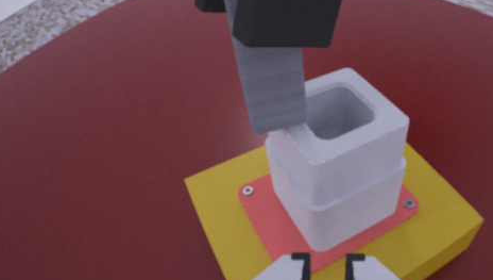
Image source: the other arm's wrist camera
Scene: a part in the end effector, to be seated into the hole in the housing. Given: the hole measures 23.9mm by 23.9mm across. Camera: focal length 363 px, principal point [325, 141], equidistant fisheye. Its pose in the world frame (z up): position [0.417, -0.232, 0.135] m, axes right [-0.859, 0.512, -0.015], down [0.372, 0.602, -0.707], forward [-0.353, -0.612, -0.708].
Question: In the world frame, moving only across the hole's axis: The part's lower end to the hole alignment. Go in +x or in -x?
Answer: -x
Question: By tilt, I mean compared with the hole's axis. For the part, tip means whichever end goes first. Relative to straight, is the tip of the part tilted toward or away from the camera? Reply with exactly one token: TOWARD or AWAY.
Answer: TOWARD
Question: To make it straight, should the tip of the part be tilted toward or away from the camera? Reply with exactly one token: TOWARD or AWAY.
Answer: AWAY
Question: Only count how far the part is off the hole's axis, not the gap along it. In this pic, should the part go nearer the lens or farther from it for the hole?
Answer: Farther
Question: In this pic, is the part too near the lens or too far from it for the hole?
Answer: Too near
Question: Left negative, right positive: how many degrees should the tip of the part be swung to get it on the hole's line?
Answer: -2°
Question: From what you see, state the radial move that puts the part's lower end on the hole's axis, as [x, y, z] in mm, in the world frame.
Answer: [-19.3, 6.9, 0.0]
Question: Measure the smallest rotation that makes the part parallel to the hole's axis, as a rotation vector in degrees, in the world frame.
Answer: [-3, -1, 0]
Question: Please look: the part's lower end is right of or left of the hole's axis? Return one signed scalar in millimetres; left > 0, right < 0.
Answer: 20
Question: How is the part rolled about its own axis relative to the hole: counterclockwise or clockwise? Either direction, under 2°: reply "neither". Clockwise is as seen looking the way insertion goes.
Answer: Clockwise
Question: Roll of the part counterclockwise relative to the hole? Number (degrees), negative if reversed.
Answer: -13
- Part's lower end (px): [276, 112]
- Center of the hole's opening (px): [333, 108]
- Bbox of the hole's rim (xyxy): [288, 81, 380, 140]
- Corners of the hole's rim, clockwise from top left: [288, 101], [343, 81], [380, 115], [322, 140]
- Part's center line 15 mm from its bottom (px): [270, 76]
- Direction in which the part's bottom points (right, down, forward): [0.05, 0.73, 0.68]
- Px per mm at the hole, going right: 2.8
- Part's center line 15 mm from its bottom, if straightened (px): [271, 77]
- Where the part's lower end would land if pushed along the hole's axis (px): [276, 116]
